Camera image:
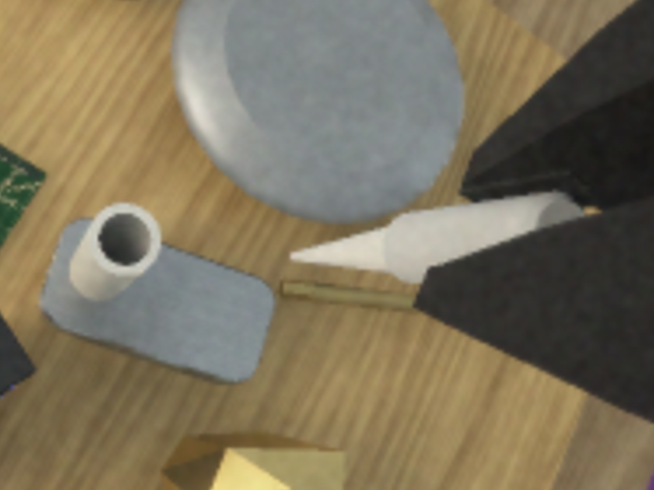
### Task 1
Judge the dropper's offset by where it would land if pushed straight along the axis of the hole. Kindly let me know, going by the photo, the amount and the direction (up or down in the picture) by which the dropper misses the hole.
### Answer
Down, 10.8 mm

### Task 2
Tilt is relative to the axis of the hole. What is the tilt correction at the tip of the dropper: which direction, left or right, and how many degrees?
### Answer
Right, 1.8°

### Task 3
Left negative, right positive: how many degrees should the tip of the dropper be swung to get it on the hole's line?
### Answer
1.8°

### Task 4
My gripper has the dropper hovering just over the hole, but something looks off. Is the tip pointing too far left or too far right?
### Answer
Too far left.

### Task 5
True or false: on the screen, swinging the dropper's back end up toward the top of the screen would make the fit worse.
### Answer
False

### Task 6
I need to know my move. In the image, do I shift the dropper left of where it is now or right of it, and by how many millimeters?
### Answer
Left of it, 26.3 mm

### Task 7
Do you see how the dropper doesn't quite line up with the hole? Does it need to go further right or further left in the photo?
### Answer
It needs to go further left.
